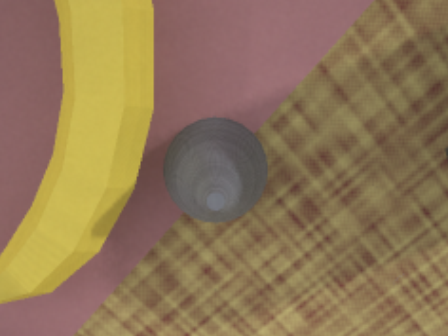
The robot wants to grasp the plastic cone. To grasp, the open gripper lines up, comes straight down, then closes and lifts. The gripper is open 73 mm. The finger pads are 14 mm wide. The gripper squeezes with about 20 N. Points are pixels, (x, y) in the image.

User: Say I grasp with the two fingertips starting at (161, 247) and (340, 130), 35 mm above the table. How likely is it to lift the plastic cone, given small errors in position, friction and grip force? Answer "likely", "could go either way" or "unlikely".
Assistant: could go either way
